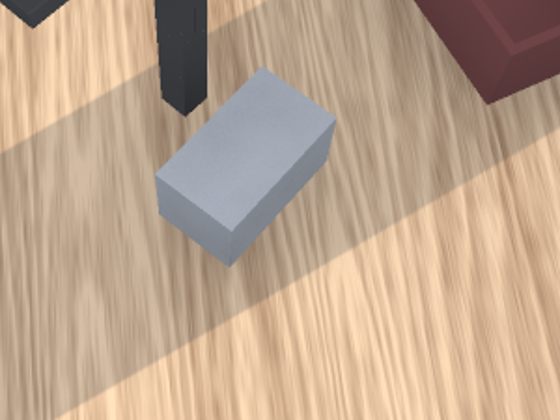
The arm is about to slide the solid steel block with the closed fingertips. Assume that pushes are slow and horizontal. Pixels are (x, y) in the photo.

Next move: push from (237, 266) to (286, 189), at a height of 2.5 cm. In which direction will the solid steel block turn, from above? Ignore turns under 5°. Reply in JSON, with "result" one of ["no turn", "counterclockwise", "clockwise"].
{"result": "no turn"}
